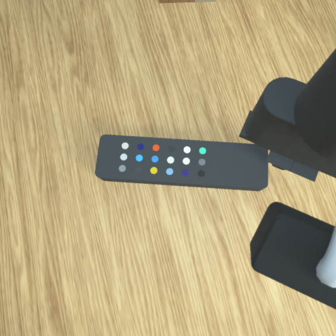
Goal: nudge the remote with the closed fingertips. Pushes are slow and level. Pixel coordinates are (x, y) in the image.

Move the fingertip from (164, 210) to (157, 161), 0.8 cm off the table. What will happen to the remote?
It slides, and turns clockwise by about 20° (seen from above).
